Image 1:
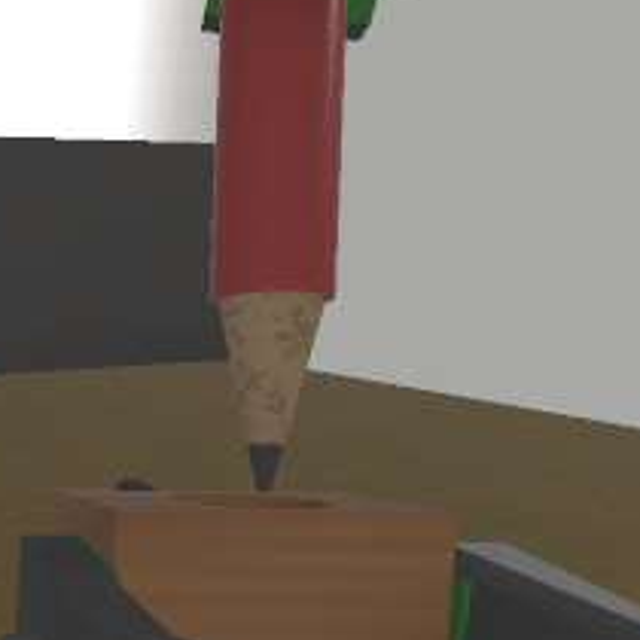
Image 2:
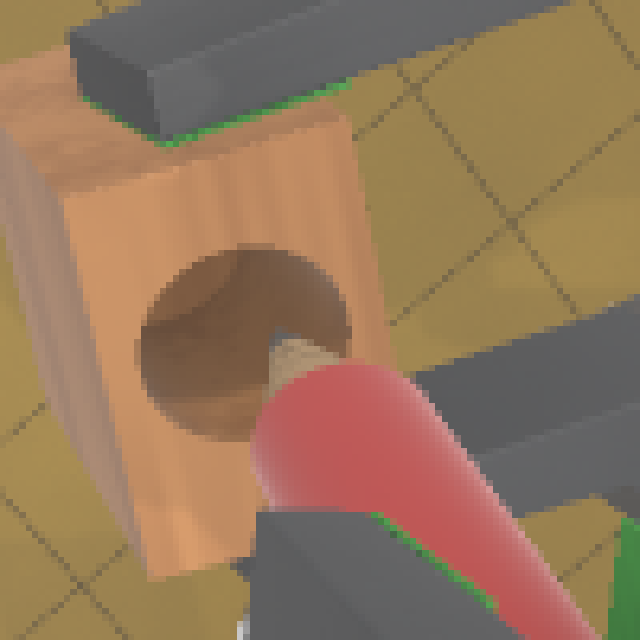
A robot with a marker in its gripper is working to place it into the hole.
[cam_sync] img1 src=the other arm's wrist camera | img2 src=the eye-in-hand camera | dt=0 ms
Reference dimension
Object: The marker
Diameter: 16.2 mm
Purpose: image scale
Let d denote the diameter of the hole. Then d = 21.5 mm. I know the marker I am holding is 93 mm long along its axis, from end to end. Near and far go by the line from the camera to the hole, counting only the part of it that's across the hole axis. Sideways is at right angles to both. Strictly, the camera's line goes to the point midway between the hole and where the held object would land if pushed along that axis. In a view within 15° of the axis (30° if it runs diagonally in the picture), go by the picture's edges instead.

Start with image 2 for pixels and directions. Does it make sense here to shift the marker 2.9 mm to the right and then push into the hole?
Not yet. That move goes the wrong way. Swing the marker's rear end 6.2° to the right, pivoting on its leading end. Move the marker 2.9 mm to the left. Then guide it straight in.
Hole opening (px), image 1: [248, 500]
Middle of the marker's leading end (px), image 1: [263, 492]
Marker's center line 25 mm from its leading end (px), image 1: [270, 318]
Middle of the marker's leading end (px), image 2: [279, 336]
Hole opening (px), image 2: [243, 345]
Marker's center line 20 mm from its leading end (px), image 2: [324, 413]
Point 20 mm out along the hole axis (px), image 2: [309, 422]
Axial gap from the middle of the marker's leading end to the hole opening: 1.5 mm
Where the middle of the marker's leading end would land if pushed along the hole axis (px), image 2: [274, 331]
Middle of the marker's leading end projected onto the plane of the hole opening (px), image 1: [263, 503]
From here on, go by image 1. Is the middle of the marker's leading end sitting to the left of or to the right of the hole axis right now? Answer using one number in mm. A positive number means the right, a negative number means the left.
1.9
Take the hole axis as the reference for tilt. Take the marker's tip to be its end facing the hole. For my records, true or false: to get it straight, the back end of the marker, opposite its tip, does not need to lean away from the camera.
True
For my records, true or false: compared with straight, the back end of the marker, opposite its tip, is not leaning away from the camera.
False
